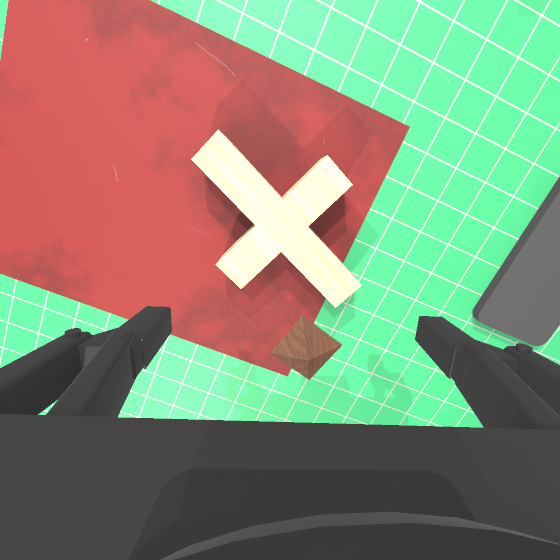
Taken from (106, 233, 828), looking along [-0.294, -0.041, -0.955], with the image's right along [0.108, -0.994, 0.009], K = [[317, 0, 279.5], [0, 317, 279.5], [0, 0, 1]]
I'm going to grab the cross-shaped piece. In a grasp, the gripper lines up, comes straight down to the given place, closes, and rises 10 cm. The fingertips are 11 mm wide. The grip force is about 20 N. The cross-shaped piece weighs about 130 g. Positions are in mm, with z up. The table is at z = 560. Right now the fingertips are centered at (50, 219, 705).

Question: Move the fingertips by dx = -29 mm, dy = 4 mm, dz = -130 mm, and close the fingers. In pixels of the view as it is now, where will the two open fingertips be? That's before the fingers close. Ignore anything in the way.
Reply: (215, 285) and (338, 290)

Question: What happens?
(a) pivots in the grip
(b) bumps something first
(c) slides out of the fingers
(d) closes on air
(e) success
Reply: b
